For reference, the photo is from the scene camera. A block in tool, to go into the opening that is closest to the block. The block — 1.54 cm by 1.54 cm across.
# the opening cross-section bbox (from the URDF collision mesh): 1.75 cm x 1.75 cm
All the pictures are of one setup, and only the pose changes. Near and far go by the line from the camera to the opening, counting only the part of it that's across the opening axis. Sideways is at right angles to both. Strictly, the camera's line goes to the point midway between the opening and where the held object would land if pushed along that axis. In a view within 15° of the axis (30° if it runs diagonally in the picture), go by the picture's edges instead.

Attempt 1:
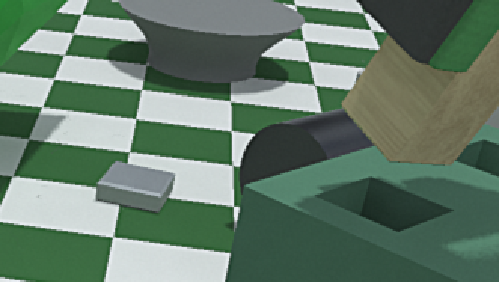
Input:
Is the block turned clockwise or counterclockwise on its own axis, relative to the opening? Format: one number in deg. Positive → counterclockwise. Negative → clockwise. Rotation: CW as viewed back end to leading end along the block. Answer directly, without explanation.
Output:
-13.1
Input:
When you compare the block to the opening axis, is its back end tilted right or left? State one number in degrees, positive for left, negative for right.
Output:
-20.4
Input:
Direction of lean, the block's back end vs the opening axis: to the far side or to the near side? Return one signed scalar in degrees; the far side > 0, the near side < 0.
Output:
-5.4
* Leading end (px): (393, 137)
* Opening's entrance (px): (383, 202)
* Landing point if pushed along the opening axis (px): (377, 196)

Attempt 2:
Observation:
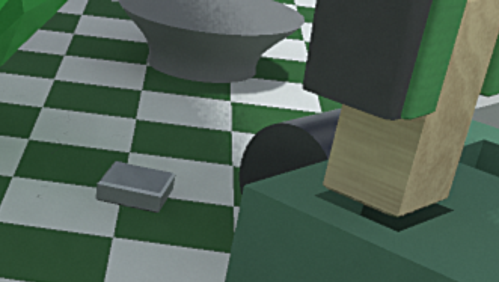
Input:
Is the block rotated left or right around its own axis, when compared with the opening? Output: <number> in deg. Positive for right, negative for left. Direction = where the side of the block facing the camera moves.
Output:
0.0
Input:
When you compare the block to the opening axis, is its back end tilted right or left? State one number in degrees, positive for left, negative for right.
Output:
0.0
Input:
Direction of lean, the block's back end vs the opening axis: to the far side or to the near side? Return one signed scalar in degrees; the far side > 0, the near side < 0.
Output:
0.0
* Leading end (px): (384, 194)
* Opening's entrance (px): (383, 202)
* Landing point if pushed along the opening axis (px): (381, 202)

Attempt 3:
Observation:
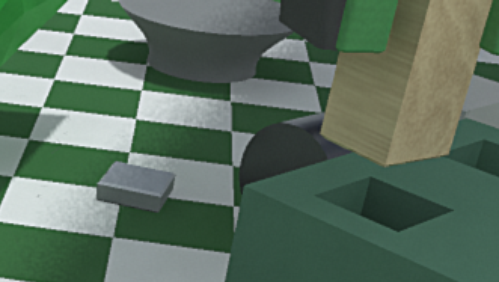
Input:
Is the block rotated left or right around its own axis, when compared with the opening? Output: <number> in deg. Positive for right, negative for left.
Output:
-9.8
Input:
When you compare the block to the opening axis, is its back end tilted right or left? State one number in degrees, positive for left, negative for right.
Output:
0.0
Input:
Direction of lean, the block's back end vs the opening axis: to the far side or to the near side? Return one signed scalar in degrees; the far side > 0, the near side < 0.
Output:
0.0
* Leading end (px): (382, 147)
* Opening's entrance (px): (383, 202)
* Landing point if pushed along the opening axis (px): (369, 196)

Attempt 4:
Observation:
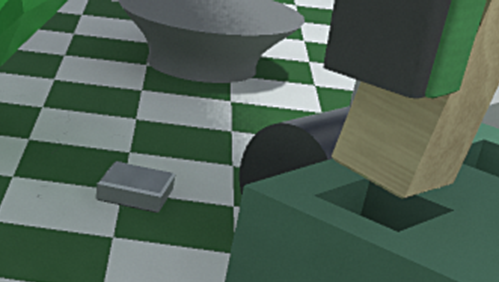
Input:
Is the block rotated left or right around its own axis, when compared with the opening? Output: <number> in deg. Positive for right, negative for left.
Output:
0.0
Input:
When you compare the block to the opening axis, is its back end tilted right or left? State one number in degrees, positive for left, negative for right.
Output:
-7.2
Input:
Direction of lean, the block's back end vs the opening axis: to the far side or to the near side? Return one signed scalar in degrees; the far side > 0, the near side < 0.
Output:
-1.1
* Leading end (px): (390, 173)
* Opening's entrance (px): (383, 202)
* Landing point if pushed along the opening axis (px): (382, 202)

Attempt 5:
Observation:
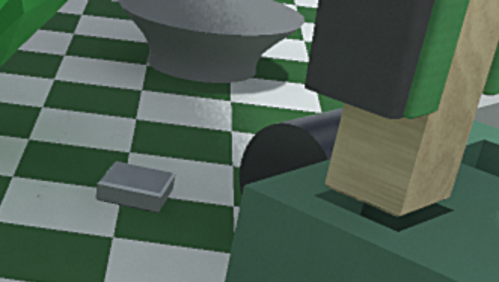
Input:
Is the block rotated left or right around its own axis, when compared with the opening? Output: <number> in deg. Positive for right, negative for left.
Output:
0.0
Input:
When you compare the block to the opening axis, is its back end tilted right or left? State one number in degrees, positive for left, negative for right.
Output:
0.0
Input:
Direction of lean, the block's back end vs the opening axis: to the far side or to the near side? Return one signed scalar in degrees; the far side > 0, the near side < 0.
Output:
0.0
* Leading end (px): (386, 194)
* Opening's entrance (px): (383, 202)
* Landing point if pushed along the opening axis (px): (383, 202)

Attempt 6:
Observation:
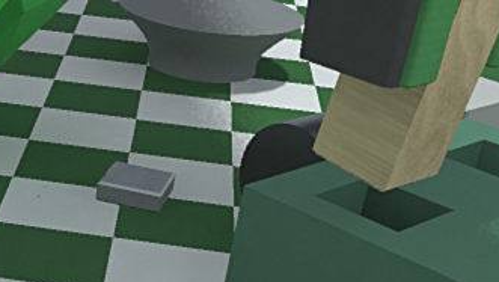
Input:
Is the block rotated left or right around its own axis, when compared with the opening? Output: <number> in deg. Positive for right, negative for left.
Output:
-1.3
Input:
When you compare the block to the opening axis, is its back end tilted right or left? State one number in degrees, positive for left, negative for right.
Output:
-6.1
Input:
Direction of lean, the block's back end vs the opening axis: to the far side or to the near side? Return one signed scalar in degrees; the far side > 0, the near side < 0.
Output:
-3.1
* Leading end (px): (373, 165)
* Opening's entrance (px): (383, 202)
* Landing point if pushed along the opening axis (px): (362, 204)

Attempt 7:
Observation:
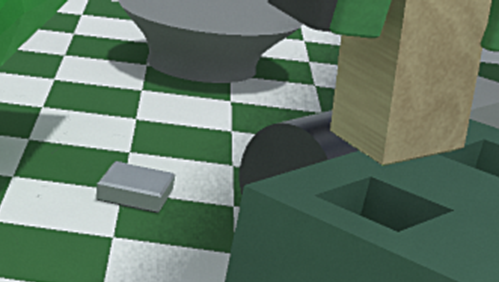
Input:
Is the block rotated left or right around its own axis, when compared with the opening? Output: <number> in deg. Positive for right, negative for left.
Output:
-21.1
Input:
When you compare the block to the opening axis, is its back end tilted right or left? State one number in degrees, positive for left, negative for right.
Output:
6.2
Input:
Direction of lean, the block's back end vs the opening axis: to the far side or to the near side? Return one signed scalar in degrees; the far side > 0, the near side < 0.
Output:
-5.6
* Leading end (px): (395, 142)
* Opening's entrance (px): (383, 202)
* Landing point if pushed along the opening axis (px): (376, 208)
